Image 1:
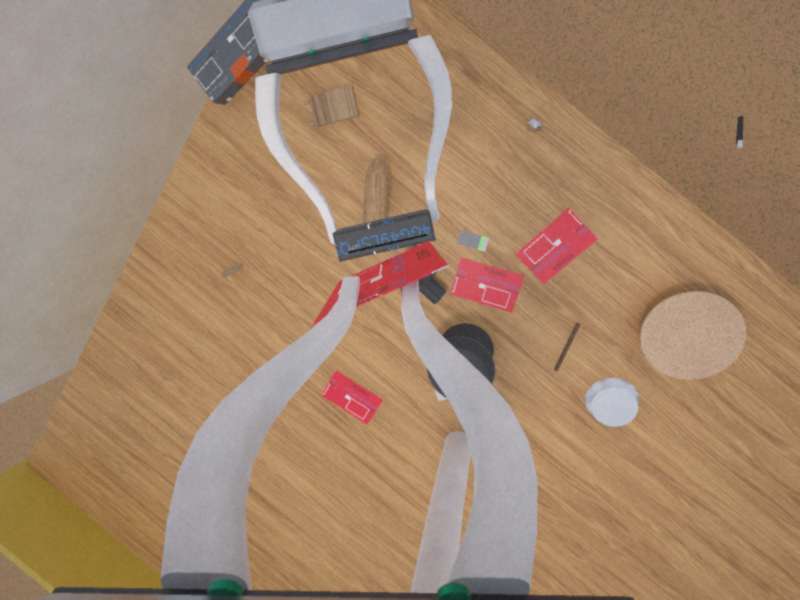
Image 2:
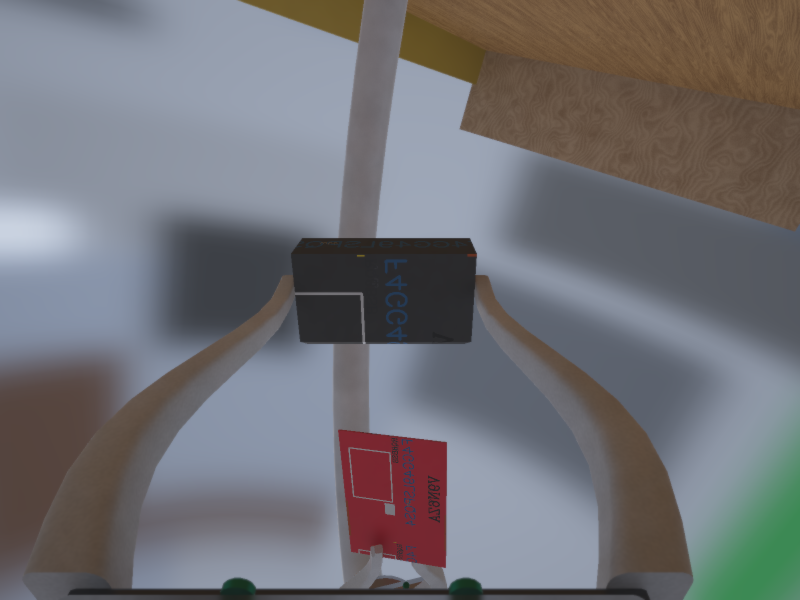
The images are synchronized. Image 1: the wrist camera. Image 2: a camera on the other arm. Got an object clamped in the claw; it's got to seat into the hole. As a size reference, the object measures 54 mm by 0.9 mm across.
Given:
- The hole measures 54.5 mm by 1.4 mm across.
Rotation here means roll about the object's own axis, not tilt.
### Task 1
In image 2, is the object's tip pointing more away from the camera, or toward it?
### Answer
toward
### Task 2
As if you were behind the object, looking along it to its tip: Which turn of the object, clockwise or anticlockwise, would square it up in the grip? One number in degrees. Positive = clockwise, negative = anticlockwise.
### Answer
+26
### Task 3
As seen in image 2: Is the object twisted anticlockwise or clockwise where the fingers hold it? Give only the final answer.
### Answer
clockwise
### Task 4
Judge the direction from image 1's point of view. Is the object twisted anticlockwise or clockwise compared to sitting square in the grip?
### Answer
anticlockwise
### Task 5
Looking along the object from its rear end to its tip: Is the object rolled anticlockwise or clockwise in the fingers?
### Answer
anticlockwise
